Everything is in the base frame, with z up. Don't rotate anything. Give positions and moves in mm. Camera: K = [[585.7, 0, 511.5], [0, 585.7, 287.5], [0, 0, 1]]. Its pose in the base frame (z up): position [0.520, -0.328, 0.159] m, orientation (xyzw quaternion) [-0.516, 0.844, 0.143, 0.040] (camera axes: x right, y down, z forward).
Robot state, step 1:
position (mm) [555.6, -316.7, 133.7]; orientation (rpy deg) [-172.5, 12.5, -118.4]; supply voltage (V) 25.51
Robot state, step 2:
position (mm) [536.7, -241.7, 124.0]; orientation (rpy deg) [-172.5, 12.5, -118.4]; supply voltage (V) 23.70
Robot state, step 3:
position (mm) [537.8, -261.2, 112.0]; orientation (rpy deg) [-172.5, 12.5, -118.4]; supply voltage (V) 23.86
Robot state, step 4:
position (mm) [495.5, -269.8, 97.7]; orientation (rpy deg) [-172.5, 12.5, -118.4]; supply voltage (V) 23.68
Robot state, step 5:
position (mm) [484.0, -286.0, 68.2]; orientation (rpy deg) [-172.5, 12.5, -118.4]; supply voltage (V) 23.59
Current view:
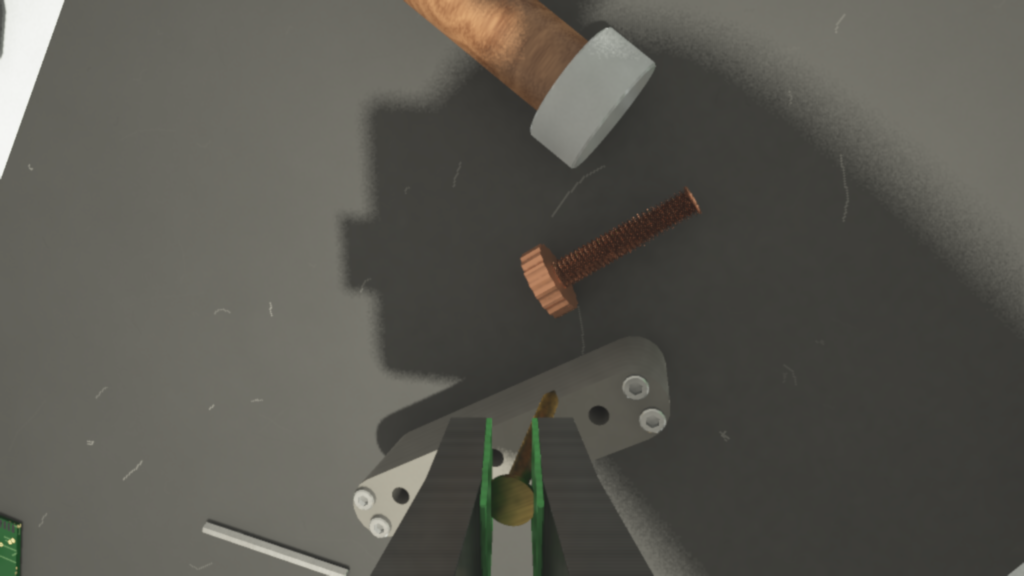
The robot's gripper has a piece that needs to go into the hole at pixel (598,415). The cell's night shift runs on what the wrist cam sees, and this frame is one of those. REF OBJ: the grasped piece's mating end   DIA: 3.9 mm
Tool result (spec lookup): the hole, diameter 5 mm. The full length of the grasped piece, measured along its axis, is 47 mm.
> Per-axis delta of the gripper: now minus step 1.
[-71.6, 30.7, -65.5]

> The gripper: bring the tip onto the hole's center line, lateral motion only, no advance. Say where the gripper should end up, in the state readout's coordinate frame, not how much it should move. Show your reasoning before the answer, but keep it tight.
Now at [484.0, -286.0, 68.2]
Move by [-9.6, -6.9, 0.0]
x: 484.0 - 9.6 = 474.4
y: -286.0 - 6.9 = -292.9
z: 68.2 + 0.0 = 68.2
=> [474.4, -292.9, 68.2]

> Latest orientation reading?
[-172.5, 12.5, -118.4]
